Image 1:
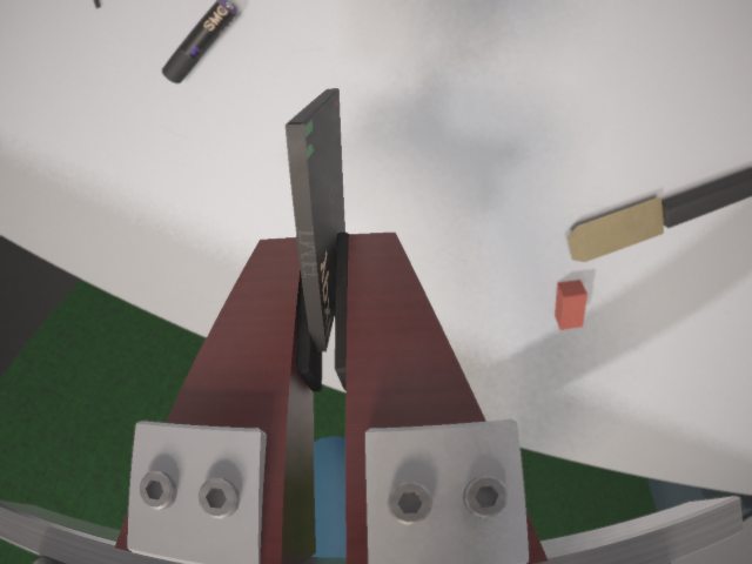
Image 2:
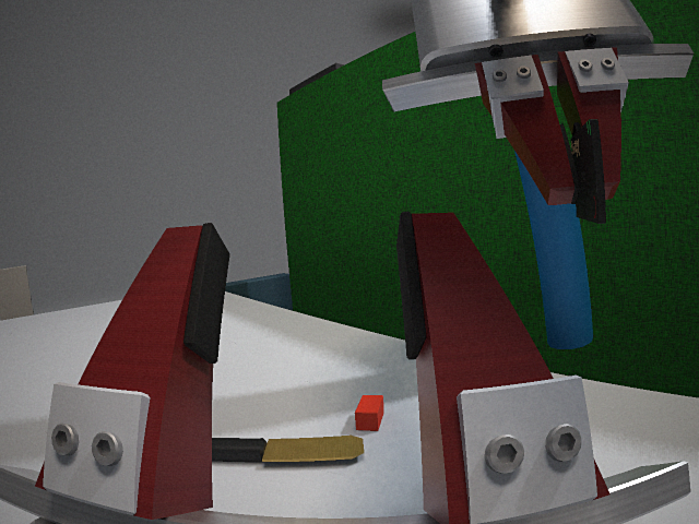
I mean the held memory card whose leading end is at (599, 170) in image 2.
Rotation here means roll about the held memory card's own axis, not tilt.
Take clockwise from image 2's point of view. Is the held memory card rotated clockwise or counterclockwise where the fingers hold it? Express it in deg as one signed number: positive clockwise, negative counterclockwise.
4

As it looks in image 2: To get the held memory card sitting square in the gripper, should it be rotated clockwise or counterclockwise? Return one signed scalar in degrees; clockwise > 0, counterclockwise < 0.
-4

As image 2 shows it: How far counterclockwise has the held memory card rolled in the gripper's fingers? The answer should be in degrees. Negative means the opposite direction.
-4
